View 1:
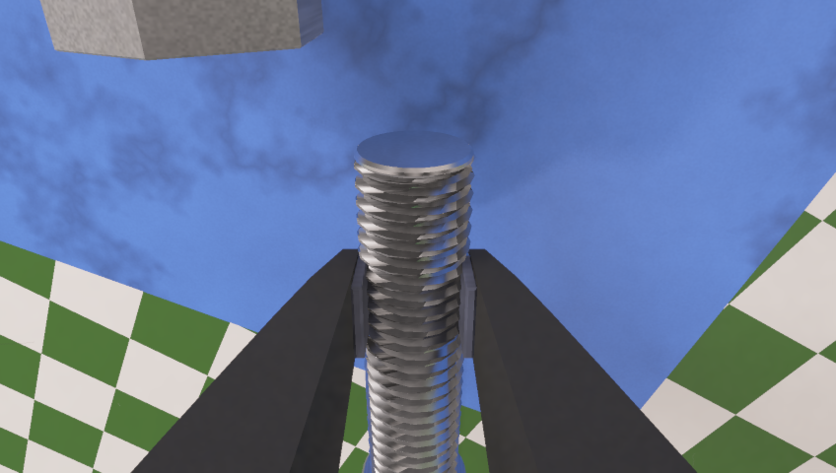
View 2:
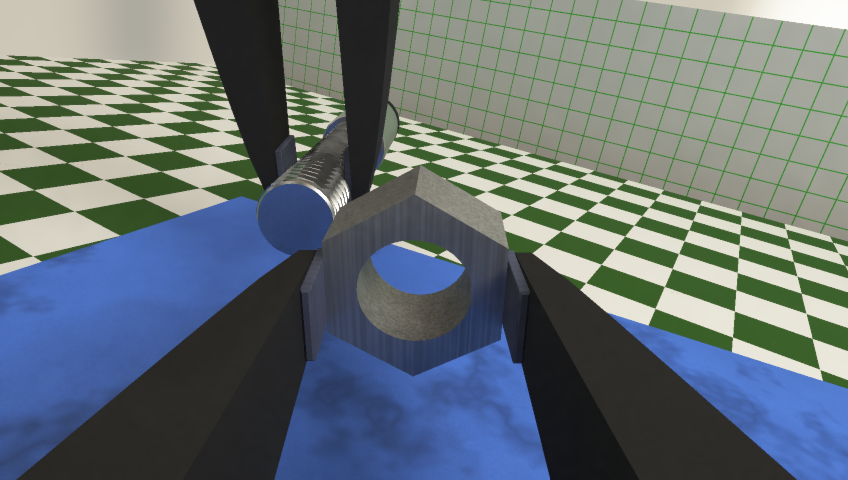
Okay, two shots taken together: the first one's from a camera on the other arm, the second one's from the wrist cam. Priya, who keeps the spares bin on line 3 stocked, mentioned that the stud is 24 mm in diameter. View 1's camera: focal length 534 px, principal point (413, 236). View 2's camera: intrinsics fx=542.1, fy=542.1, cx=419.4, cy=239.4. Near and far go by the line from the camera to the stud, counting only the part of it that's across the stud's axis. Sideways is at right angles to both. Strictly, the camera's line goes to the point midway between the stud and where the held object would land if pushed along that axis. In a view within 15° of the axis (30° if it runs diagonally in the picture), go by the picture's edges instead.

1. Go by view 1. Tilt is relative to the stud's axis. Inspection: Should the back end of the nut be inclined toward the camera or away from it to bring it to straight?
The back end should be inclined 2° toward the camera.
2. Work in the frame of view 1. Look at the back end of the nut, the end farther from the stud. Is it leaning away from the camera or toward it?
Away
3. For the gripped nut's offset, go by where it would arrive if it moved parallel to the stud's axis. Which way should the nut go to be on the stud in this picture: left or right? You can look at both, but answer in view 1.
right
